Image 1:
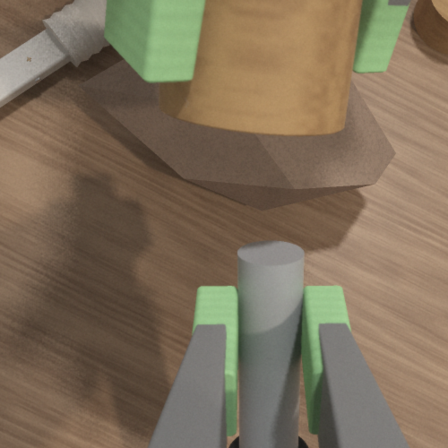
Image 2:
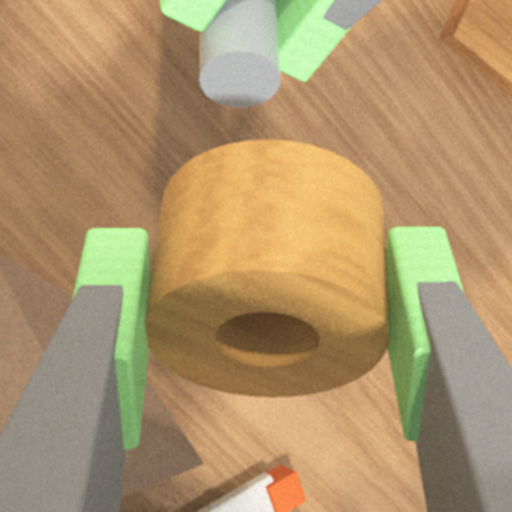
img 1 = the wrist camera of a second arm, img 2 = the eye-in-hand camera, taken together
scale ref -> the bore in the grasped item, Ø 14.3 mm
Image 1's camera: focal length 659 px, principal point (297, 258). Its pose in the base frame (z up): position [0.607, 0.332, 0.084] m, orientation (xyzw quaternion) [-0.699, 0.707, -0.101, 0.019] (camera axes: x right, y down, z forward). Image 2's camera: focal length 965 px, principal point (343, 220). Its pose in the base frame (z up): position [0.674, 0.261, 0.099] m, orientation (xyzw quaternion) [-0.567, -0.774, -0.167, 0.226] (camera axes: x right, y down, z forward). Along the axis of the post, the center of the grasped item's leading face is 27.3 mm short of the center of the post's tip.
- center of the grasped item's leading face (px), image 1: (252, 116)
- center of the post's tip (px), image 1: (271, 252)
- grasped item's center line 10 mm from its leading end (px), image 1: (257, 58)
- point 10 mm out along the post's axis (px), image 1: (271, 204)
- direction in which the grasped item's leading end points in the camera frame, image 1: [-0.12, 0.93, 0.36]
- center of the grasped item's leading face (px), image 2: (273, 213)
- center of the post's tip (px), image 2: (240, 80)
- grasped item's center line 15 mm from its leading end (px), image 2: (269, 297)
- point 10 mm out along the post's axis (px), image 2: (241, 126)
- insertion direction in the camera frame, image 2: [-0.08, -0.81, 0.58]
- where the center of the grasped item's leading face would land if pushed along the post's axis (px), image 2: (266, 80)
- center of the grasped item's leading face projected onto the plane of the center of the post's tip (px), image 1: (252, 257)

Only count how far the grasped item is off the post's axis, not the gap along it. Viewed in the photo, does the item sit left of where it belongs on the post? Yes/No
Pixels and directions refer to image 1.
Yes

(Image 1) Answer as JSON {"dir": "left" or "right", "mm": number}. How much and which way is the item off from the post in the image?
{"dir": "left", "mm": 4}

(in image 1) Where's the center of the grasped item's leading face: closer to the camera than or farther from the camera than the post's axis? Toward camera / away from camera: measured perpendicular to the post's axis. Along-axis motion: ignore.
closer

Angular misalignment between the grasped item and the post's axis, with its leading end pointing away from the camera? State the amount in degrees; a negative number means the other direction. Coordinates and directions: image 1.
-1

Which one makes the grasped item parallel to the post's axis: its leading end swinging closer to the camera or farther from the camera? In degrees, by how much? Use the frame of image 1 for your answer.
1° farther

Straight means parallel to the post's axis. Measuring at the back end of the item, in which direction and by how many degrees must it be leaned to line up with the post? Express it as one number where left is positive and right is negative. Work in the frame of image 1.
+5°

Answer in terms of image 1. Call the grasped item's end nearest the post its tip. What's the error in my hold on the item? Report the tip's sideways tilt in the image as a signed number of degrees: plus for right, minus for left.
-5°
